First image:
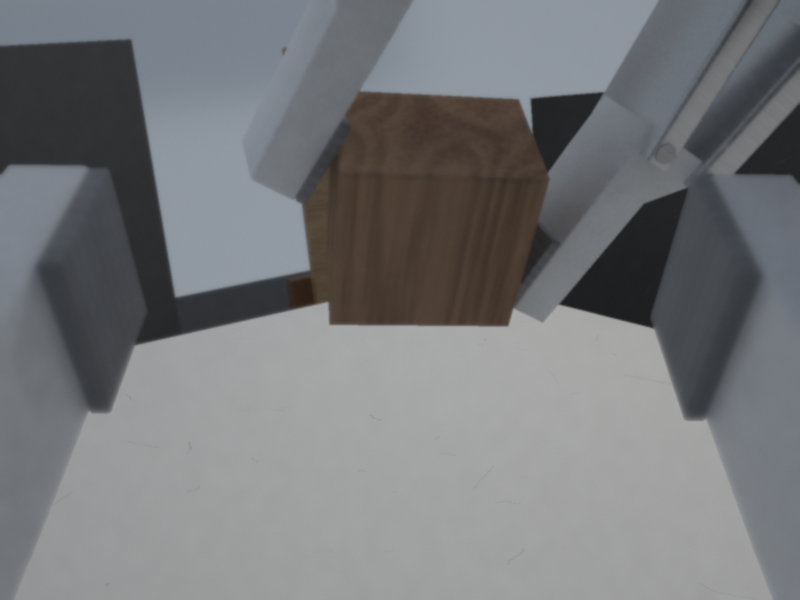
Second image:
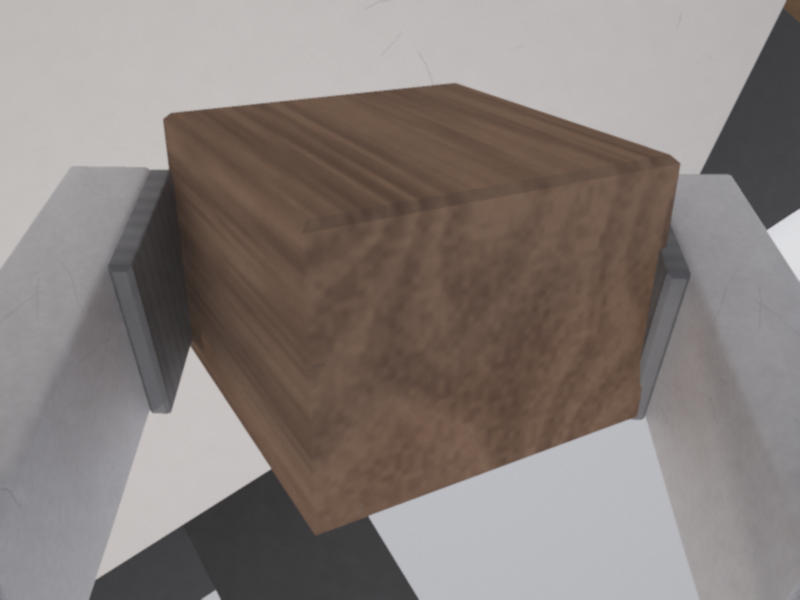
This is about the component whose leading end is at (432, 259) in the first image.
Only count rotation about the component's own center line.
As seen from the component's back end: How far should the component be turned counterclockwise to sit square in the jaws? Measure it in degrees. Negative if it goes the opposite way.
30

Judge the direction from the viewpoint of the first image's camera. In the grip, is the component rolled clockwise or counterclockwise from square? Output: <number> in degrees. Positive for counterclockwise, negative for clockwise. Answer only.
30
